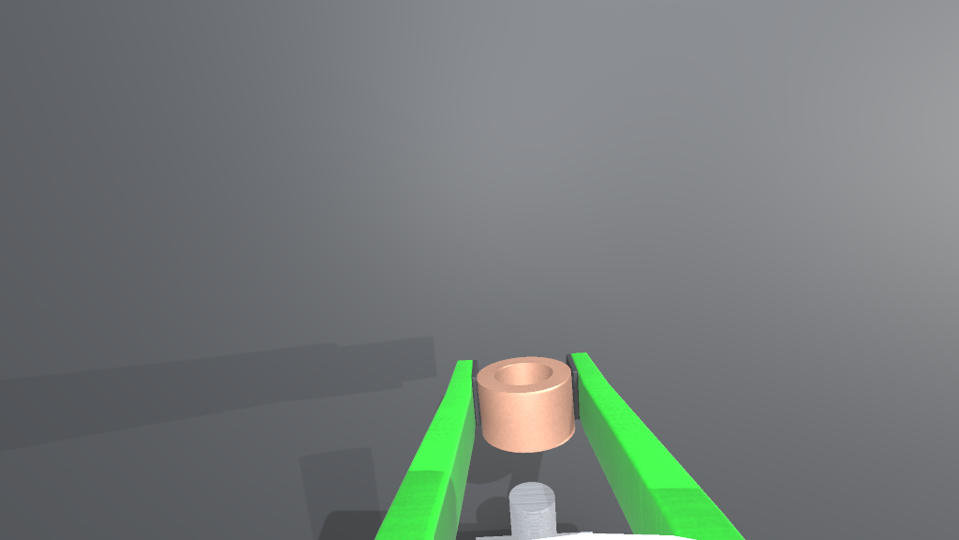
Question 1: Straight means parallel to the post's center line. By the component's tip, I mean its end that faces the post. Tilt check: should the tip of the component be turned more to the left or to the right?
left

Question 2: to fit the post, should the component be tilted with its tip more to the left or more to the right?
left

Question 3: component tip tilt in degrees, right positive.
2

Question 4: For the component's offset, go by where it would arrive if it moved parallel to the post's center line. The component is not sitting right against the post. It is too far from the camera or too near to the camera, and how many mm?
Too far from the camera, by 1 mm.

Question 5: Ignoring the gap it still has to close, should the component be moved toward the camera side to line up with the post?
Yes

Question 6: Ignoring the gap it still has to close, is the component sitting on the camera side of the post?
No

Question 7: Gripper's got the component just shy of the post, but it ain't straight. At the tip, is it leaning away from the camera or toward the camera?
Toward

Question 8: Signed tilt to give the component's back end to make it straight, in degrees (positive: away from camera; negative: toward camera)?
-3°

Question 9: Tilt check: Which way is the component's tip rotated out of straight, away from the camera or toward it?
The tip is rotated 3° toward the camera.
